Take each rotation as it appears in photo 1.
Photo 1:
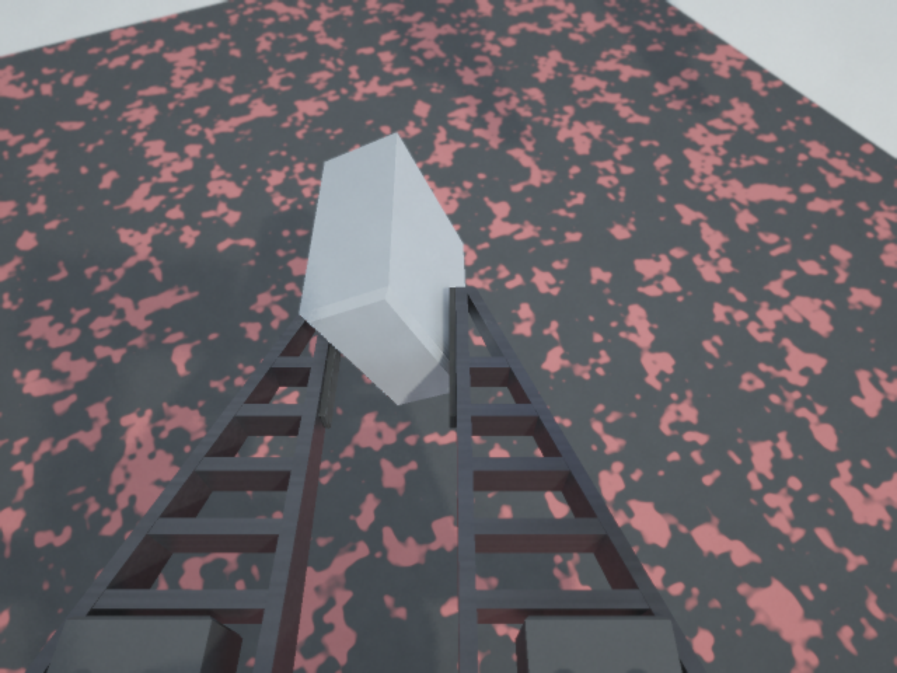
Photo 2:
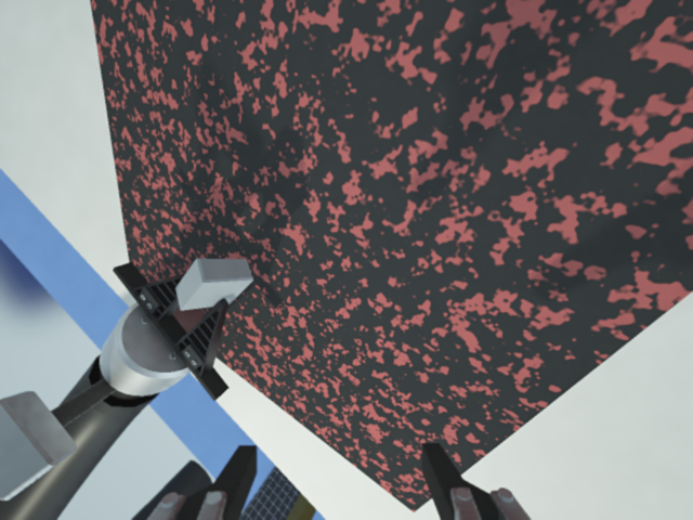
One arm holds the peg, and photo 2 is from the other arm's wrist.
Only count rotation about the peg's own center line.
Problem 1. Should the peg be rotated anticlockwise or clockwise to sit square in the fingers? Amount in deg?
clockwise, 24°
